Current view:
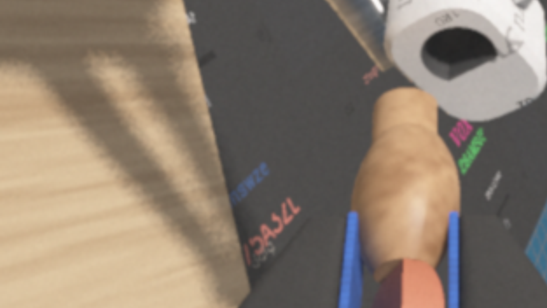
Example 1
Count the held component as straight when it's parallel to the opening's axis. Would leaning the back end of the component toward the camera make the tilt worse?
No
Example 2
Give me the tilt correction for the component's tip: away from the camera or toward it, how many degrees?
Away from the camera, 4°
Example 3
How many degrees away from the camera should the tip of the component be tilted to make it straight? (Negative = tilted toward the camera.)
4°
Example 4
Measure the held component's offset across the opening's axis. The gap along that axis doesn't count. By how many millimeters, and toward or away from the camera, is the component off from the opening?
7.3 mm away from the camera.
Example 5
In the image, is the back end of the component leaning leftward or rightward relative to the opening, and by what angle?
Rightward, 3°
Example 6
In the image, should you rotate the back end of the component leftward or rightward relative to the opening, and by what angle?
Leftward, 3°
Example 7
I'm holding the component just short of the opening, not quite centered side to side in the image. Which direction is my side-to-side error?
Leftward.
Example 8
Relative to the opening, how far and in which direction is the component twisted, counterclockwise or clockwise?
It's twisted 29° counterclockwise.
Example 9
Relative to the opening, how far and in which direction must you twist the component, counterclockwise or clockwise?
Twist it 29° clockwise.
